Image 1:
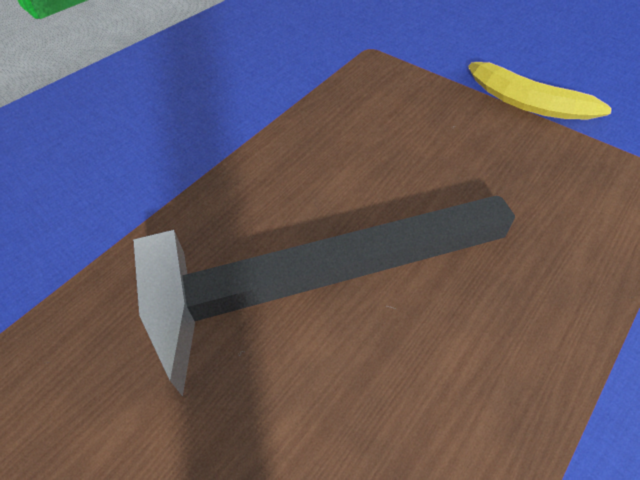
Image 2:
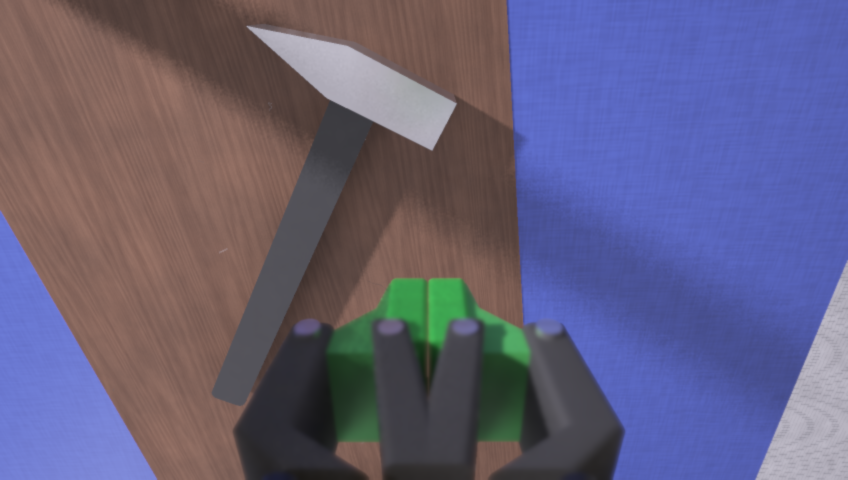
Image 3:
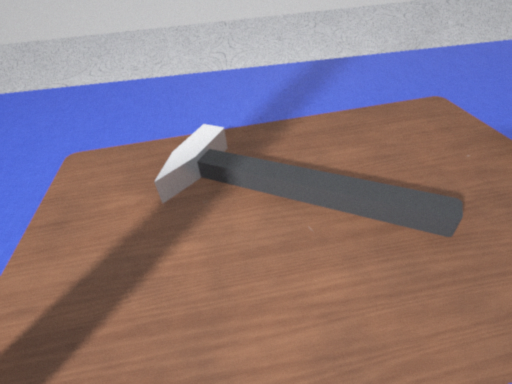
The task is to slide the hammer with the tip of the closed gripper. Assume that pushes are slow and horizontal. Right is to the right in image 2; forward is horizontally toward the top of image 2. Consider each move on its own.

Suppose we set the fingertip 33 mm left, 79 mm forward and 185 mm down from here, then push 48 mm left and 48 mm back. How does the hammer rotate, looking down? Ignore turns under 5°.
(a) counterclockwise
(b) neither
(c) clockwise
a

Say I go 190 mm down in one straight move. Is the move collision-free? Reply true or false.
false

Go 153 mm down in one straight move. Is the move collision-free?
Yes.

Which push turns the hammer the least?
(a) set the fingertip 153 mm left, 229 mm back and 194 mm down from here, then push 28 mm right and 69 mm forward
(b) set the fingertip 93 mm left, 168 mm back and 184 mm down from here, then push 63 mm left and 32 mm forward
(a)

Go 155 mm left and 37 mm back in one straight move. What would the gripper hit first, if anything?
Nothing

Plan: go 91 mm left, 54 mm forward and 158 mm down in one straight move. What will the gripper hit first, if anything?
Nothing
